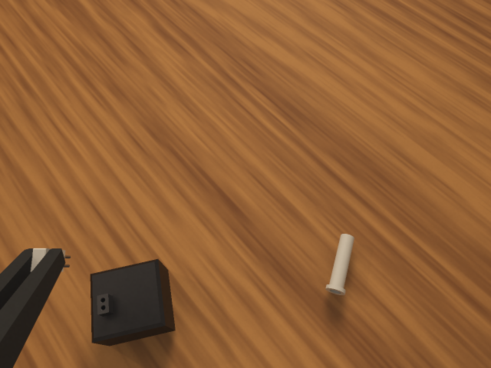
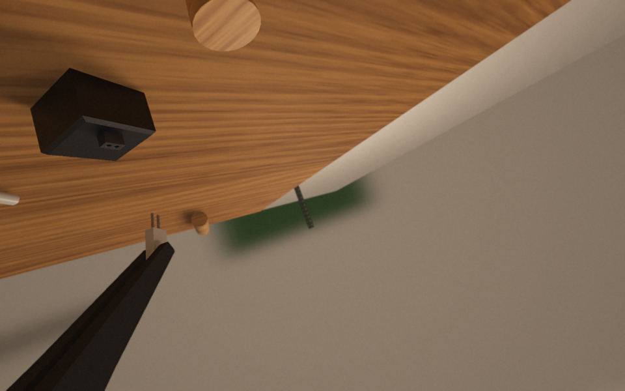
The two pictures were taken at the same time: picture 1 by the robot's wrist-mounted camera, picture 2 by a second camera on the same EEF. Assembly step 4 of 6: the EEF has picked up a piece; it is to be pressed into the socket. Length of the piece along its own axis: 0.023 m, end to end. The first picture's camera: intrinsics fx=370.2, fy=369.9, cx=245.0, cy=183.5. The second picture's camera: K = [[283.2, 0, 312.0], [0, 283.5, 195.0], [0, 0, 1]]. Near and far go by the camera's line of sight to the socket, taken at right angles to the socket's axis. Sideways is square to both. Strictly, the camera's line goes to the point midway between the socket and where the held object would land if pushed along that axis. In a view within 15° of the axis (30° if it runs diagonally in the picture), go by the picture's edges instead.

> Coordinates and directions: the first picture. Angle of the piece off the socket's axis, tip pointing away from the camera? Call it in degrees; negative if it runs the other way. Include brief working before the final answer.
Tip at x=68, y=261
20 mm back along its center line: x=41, y=260
If it were straight, that would be at x=42, y=246
The difference has a component of 7.1 px closer to the camera
At about 2.51 px/mm, that's 7.1 / 2.51 = 2.8 mm
Its back end leans asin(2.8 / 20) = 8° that way, so its tip points farther from the camera
=> +8
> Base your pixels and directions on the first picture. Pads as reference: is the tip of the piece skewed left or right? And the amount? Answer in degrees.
0°
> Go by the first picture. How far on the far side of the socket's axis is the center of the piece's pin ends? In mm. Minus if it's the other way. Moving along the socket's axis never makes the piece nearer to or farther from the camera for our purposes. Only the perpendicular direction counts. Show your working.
The first picture: tip at x=68, y=261, socket at x=102, y=303
The second picture: tip at x=155, y=214, socket at x=112, y=146
Let g be the gap along the axis, d the offset away from the first picture's camera, and s the offset downward in the first picture
s ≈ -8.9 mm
In the first picture it looks 19.9 mm out along the axis: 0.41 g + 0.91 d + 0.05 s = 19.9
In the second picture it looks 33.7 mm out along the axis: 0.9 g - 0.14 d - 0.42 s = 33.7
Solving: g = 34.4 mm, d = 6.9 mm
=> +6.9
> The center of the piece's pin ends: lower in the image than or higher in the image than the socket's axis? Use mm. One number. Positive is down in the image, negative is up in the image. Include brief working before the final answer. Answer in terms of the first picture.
Tip at x=68, y=261, socket at x=102, y=303
Gap along the axis ≈ 34.4 mm
Pushed straight in, it lands at x=101, y=280
Its miss has a component of 20.4 px up in the image
Scale that way ≈ 2.3 px/mm
Offset = 20.4 / 2.3 = 8.9 mm
=> -8.9
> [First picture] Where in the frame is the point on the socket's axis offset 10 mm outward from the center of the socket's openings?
x=94, y=300
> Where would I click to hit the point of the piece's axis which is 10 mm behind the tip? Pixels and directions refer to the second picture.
x=156, y=233
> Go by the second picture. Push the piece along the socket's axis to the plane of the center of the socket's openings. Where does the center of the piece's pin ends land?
x=136, y=149
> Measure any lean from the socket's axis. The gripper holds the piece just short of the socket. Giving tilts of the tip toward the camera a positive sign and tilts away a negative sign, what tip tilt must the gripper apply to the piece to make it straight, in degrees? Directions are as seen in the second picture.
+9°
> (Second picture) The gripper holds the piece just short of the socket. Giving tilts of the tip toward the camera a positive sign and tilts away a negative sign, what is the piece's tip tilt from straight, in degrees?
-9°
